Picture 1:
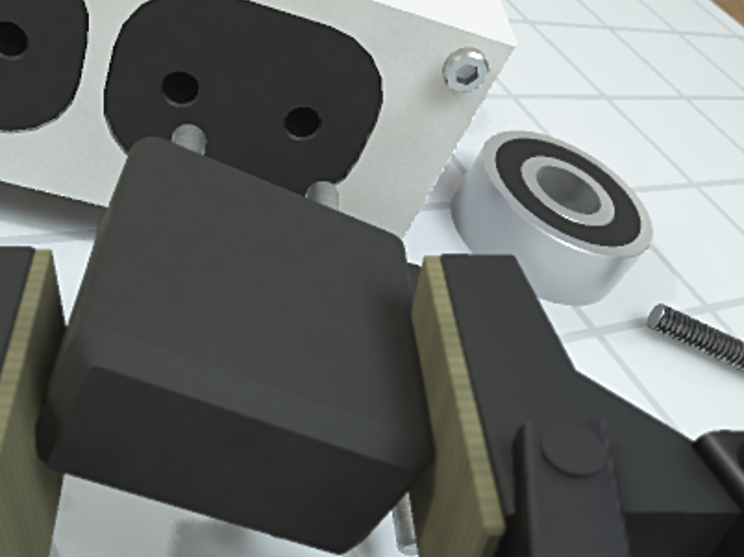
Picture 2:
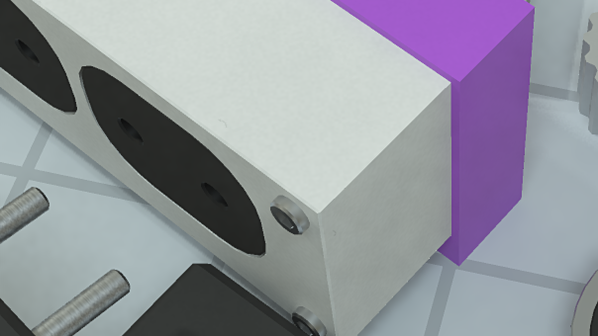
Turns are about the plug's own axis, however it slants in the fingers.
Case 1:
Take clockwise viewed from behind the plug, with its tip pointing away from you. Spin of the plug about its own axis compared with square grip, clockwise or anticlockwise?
Clockwise

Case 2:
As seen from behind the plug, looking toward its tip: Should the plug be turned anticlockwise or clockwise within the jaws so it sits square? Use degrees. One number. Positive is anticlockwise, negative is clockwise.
22

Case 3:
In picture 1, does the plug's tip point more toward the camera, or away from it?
Away

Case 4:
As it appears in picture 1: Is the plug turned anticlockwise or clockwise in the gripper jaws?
Clockwise

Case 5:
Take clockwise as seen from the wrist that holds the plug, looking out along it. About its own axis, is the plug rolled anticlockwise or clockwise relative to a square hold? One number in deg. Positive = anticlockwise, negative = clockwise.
-22
